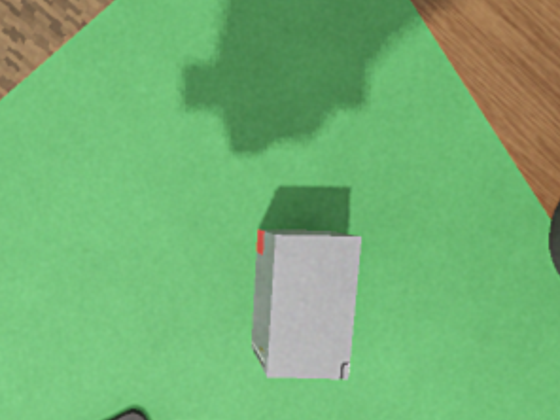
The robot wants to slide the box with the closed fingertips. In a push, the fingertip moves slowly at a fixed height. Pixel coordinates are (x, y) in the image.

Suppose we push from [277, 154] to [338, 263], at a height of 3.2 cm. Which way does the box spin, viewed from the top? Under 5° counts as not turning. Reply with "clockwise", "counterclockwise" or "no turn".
clockwise

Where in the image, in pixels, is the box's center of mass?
[299, 298]

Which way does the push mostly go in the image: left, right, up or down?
down
